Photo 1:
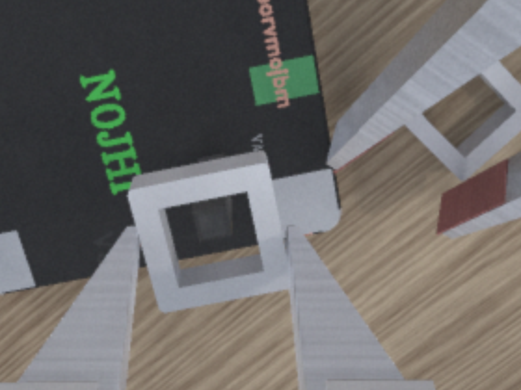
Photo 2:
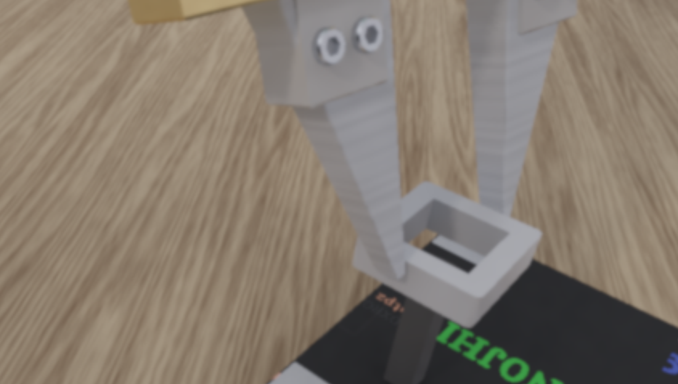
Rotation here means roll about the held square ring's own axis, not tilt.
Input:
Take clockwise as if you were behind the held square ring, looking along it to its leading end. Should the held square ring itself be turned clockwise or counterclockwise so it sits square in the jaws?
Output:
clockwise
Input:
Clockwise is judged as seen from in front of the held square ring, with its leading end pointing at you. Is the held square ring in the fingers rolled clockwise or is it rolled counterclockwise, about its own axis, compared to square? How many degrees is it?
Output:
clockwise, 12°
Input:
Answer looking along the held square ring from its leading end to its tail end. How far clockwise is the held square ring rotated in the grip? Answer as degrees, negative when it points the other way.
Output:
12
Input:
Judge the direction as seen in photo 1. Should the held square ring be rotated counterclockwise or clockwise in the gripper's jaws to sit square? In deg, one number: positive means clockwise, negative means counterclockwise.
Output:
12
